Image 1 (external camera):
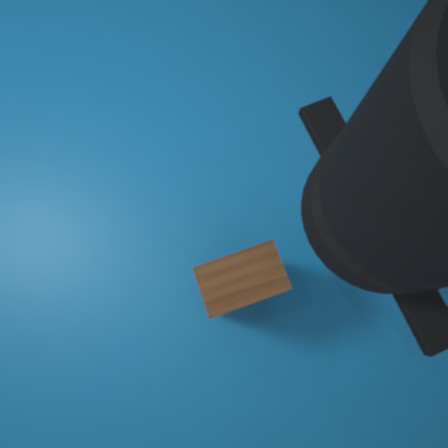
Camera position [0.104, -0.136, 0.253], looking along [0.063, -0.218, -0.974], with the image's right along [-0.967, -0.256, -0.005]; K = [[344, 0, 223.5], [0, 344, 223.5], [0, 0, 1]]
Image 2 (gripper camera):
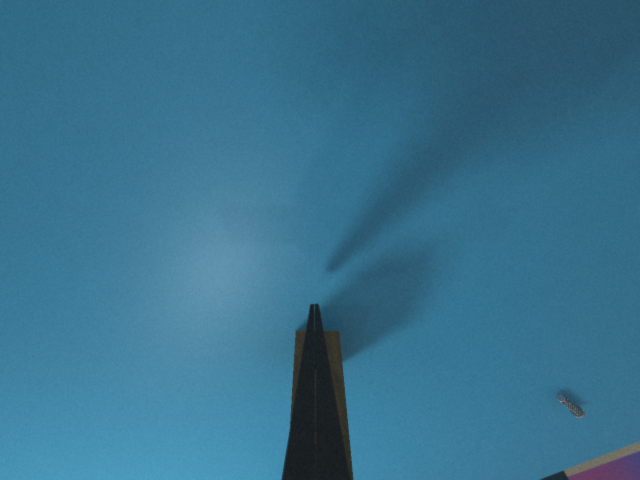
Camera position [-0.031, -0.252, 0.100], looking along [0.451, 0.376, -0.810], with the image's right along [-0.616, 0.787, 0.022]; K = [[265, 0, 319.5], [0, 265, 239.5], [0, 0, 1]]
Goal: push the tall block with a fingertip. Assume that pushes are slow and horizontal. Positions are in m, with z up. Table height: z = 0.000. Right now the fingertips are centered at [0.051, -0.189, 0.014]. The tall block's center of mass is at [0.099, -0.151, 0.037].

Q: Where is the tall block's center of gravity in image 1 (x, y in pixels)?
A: [239, 282]
